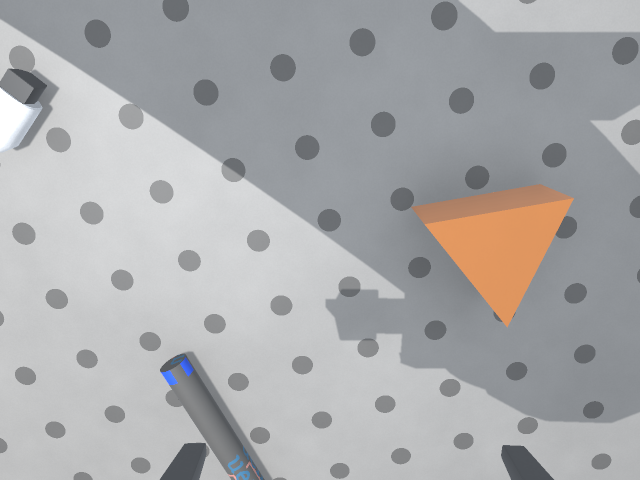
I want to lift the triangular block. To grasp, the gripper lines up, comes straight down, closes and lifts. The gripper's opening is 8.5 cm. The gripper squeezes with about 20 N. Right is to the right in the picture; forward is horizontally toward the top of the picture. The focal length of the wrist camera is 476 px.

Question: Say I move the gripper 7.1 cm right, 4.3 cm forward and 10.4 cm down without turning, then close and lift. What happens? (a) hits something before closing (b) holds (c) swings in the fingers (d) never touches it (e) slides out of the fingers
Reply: b

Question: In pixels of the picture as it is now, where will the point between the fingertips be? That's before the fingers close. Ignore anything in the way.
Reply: [492, 214]

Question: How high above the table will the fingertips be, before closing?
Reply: 2.5 cm
